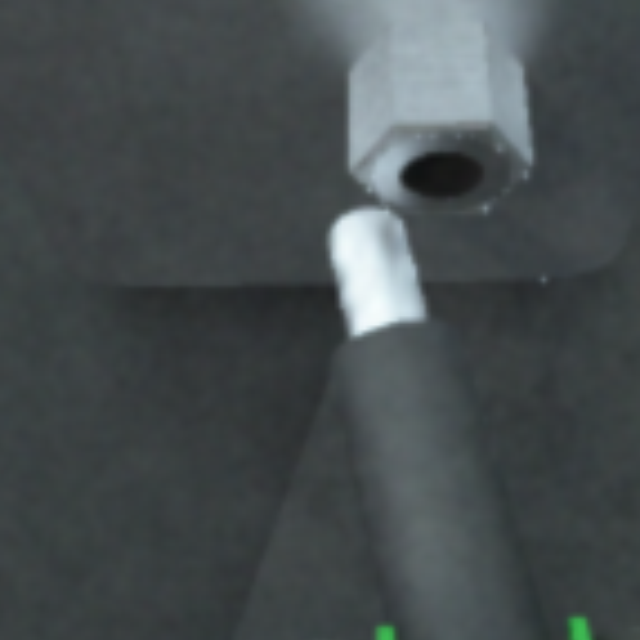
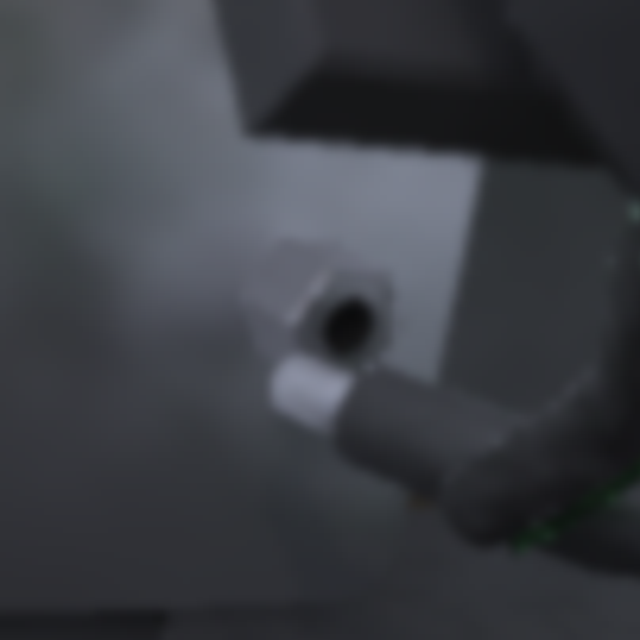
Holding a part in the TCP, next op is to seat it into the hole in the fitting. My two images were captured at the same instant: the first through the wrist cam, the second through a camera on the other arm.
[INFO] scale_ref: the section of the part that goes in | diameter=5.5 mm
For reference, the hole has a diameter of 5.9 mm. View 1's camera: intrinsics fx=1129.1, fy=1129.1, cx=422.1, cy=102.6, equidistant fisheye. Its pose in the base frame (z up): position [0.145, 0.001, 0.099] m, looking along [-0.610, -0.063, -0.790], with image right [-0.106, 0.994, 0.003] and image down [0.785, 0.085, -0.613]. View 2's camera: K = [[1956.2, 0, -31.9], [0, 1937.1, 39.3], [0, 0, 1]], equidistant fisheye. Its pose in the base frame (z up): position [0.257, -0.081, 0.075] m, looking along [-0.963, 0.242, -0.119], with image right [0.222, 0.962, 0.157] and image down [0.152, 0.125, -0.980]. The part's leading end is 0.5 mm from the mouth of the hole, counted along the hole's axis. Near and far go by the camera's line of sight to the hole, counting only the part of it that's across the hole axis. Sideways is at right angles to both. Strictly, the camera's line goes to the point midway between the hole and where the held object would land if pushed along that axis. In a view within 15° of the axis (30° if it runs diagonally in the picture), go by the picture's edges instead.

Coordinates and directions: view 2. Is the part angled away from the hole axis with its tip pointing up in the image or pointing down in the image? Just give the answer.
down
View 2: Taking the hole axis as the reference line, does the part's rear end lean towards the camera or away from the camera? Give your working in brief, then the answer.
Tip at (288, 381)
30 mm back along its center line: (535, 484)
If it were straight, that would be at (476, 502)
The difference has a component of 46.0 px away from the camera
At about 9.12 px/mm, that's 46.0 / 9.12 = 5.0 mm
Its rear end leans asin(5.0 / 30) = 10° that way, so its tip points towards the camera
Final answer: away
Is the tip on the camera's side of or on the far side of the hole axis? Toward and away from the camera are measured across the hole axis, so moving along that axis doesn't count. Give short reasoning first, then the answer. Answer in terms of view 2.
View 2: tip at (288, 381), hole at (348, 326)
View 1: tip at (363, 223), hole at (441, 175)
Let g be the gap along the axis, d the offset away from view 2's camera, and s the offset downward in view 2
s ≈ 7.2 mm
In view 2 it looks -2.2 mm out along the axis: 0.6 g + 0.8 d - 0.03 s = -2.2
In view 1 it looks -5.9 mm across the axis (right is positive): 0.89 d - 0.45 s = -5.9
Solving: g = 0.7 mm, d = -3.0 mm
Final answer: camera's side
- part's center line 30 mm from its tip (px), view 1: (465, 620)
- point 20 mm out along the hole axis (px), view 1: (454, 448)
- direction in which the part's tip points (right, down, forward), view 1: [-0.23, -0.75, 0.62]
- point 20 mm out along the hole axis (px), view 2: (472, 395)
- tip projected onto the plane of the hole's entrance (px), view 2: (285, 379)
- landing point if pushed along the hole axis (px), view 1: (363, 217)
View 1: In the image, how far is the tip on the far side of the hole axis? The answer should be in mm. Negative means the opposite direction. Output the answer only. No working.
5.3
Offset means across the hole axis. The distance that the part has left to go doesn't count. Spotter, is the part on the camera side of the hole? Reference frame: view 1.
No
